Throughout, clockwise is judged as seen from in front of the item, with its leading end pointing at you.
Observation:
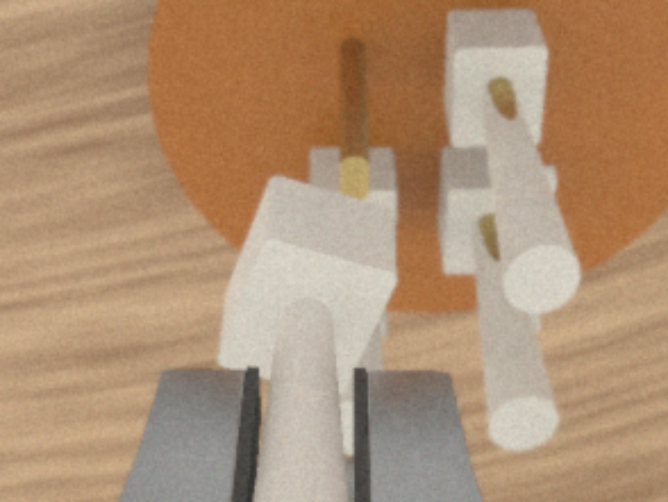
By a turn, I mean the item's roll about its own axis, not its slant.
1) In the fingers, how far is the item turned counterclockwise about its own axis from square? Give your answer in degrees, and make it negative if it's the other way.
19
